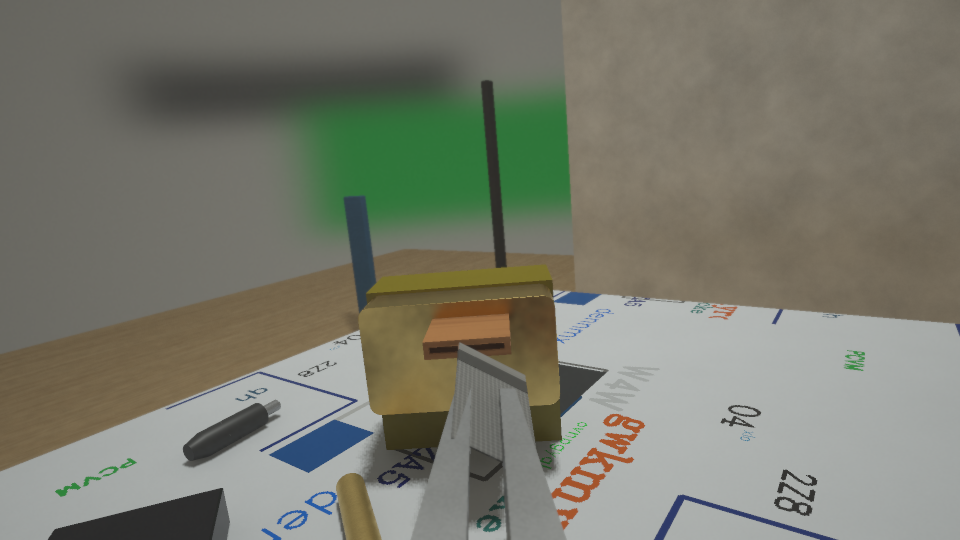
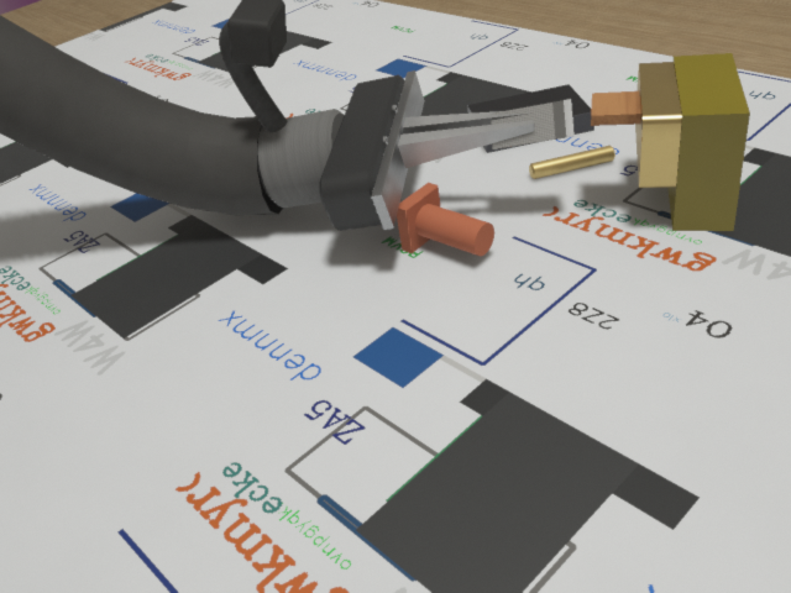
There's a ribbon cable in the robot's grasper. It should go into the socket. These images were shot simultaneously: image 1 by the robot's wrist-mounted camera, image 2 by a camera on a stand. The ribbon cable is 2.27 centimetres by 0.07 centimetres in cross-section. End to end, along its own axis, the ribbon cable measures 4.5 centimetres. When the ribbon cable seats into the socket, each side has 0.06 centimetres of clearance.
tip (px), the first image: [492, 359]
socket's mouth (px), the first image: [466, 348]
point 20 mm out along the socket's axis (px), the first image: [462, 373]
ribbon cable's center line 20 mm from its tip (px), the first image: [493, 396]
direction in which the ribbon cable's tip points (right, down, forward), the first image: [0.00, -0.33, 0.94]
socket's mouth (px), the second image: [591, 109]
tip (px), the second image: [572, 117]
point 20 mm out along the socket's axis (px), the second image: [554, 110]
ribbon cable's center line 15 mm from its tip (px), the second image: [544, 122]
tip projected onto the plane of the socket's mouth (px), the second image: [591, 116]
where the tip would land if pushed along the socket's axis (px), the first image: [492, 348]
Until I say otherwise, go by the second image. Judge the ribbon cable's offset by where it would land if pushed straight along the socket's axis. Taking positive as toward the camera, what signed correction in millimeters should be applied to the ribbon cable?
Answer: -7.1 mm
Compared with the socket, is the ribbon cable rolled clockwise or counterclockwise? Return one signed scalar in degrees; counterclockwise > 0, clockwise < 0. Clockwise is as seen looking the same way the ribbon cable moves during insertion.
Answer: -34.4
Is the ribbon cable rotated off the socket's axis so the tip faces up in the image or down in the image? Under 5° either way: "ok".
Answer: up
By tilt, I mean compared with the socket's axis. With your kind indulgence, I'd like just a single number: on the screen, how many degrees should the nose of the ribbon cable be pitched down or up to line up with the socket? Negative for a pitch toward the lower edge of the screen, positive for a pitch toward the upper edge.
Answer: -7.7°
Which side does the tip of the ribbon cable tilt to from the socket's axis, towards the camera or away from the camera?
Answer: towards
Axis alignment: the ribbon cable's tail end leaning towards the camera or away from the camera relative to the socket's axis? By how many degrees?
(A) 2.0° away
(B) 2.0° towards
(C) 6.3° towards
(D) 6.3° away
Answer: A
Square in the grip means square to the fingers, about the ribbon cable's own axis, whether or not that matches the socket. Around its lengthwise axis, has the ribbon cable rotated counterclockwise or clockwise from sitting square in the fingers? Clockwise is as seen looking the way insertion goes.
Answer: clockwise
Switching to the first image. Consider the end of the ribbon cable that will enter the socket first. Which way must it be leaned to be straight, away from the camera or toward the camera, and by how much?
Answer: Away from the camera, 7.4°
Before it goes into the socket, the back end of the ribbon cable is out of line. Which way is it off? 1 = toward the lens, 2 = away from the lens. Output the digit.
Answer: 2
